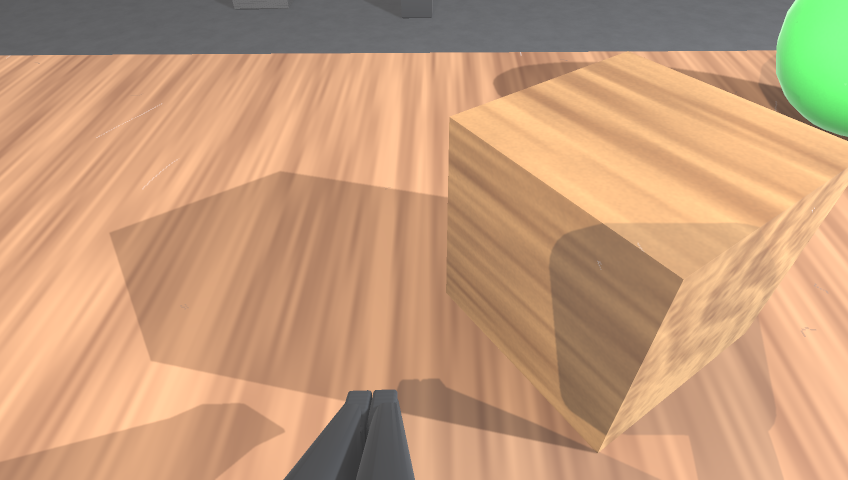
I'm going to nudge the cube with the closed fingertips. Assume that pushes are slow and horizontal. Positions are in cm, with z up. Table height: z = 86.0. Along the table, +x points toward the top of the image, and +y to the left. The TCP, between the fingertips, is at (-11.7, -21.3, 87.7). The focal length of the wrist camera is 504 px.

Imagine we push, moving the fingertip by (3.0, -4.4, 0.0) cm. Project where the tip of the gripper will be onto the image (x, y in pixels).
(568, 289)

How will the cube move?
It slides along with almost no turn.
